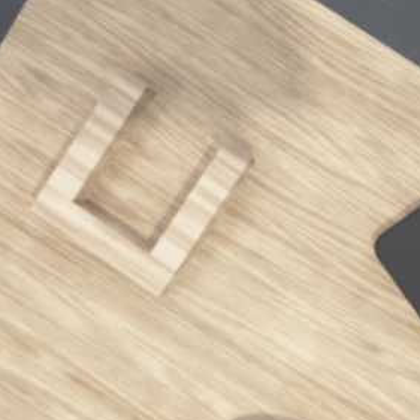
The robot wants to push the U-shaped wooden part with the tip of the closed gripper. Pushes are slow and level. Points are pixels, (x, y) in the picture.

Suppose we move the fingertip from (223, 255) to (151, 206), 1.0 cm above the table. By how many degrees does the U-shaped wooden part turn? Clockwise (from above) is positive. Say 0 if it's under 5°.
0
